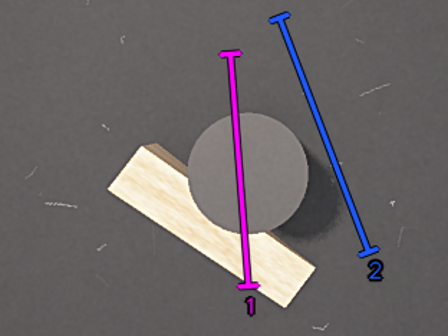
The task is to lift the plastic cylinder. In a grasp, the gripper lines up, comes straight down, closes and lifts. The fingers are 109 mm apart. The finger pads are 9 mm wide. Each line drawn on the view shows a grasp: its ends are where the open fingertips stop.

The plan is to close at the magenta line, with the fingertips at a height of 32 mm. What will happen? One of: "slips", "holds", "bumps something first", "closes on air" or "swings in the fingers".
holds
